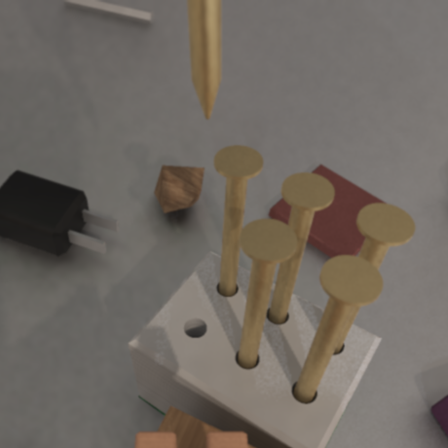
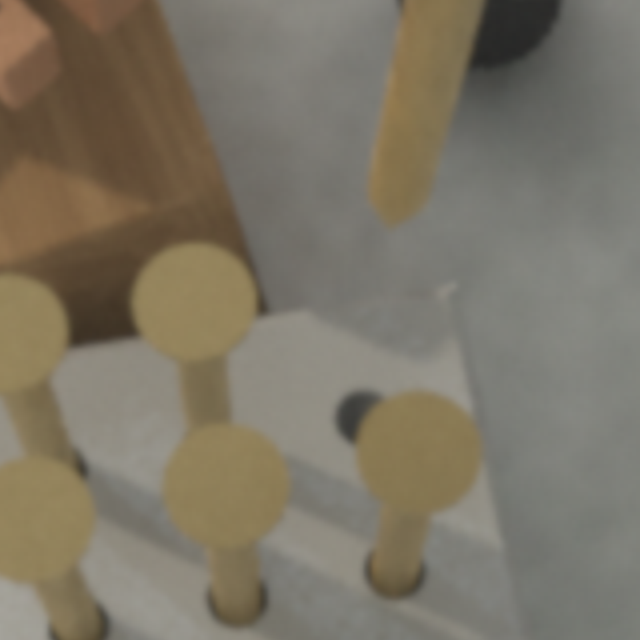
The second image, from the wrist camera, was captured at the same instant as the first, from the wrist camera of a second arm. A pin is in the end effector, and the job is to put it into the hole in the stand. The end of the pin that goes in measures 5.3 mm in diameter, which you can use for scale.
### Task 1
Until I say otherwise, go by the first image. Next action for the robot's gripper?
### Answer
Tilt the pin's tail end 3 deg to the right, pivoting on its tip. Shift the pin 2 mm to the left and 2 mm toward the viewer. Then guide it straight in.
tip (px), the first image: (207, 118)
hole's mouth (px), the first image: (195, 328)
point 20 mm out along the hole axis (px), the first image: (195, 288)
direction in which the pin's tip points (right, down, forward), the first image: [0.05, 0.63, 0.77]
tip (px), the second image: (390, 225)
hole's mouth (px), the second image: (364, 418)
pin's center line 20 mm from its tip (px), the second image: (413, 128)
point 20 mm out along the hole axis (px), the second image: (370, 366)
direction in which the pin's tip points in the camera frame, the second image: [-0.05, 0.39, 0.92]
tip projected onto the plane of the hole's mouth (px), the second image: (364, 445)
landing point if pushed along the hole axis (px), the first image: (203, 321)

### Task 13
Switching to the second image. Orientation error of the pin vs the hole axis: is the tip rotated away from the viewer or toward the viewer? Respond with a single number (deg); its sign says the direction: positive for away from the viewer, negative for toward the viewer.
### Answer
-1

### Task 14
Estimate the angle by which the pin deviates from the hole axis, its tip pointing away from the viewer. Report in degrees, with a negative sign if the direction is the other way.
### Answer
-1
